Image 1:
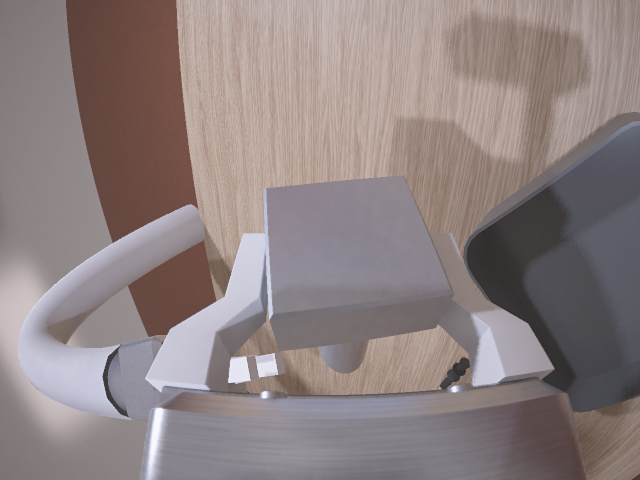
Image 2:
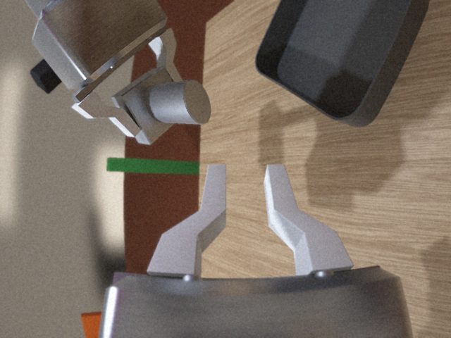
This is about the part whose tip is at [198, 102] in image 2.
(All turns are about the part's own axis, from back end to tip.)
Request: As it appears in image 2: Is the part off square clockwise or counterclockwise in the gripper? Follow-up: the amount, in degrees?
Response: clockwise, 8°
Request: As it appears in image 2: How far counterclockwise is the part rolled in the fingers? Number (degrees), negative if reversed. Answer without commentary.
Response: -8
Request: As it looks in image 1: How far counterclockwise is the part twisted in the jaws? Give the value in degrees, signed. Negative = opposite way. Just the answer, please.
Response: 8
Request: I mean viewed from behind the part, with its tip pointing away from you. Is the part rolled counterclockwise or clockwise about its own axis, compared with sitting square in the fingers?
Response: counterclockwise
